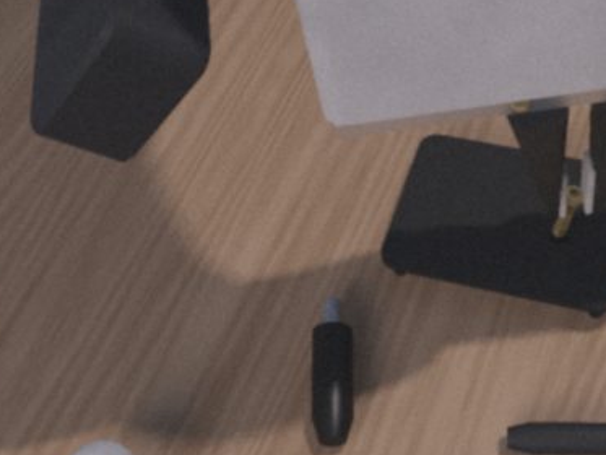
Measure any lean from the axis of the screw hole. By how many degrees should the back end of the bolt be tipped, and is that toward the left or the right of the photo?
12°, toward the left.
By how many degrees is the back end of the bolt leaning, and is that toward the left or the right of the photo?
12°, toward the right.
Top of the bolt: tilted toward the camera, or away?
Away
